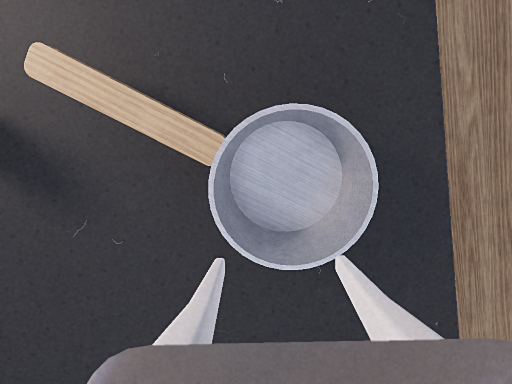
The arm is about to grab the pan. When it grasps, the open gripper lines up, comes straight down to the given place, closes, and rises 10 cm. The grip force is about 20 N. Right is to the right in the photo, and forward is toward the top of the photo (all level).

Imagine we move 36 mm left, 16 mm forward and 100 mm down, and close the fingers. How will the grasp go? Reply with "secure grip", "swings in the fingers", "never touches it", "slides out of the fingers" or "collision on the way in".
secure grip

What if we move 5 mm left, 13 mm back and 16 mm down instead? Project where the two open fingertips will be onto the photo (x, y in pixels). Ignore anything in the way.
(219, 274) and (317, 272)

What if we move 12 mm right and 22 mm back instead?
(252, 307) and (359, 305)

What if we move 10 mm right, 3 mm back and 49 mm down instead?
(248, 233) and (331, 232)

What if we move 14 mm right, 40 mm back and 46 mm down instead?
(255, 292) and (336, 290)
